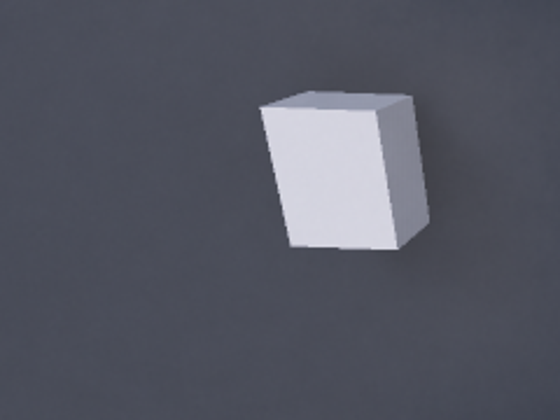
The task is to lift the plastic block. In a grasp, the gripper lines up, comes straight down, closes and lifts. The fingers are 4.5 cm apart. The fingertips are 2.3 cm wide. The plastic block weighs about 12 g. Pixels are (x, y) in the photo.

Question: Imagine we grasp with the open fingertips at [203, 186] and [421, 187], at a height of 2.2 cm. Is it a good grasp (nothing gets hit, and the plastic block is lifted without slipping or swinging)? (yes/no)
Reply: no
